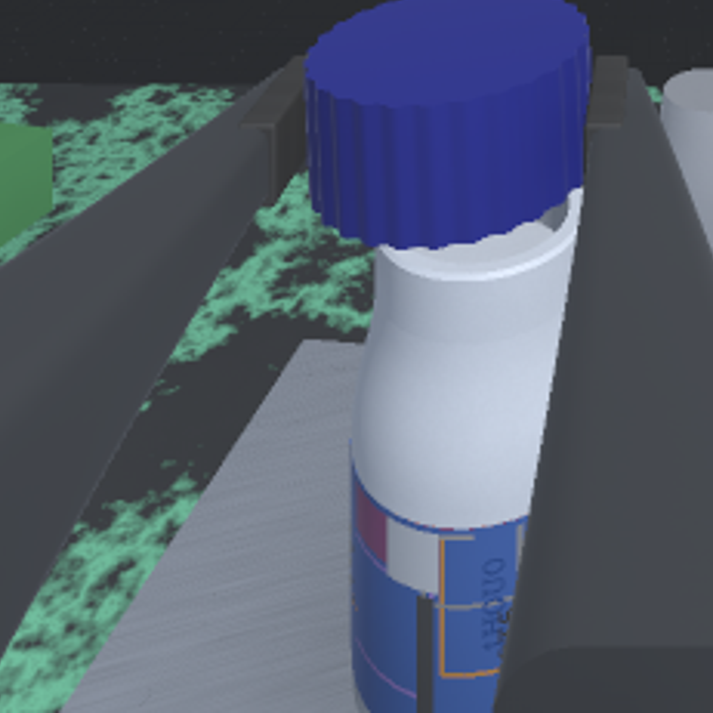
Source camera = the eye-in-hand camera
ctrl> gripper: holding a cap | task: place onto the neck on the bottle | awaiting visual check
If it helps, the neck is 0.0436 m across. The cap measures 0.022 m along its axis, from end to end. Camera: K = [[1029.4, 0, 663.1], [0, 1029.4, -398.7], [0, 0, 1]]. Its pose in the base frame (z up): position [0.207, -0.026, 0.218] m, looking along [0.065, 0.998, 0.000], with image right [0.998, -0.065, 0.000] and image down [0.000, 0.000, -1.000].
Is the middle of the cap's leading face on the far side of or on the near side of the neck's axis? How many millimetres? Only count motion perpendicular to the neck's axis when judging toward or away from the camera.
near side, 35 mm

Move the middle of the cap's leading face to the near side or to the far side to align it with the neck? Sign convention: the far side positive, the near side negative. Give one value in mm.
+35
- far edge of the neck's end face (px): (482,155)

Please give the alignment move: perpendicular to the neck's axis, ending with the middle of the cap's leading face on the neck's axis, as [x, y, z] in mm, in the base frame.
[1.0, 35.0, 0.0]

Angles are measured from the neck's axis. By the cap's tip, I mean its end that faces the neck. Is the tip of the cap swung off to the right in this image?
Yes.
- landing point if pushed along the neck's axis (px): (455,326)
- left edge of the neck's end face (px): (380,219)
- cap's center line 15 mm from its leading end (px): (451,76)
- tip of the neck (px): (483,208)
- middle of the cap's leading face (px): (455,162)

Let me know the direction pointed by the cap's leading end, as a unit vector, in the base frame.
[0.05, 0.00, -1.00]

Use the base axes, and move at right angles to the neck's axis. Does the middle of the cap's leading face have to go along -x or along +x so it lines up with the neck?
+x
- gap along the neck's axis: 29 mm
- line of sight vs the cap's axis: 62°

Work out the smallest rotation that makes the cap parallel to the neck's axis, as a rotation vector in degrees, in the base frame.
[0, 3, 0]
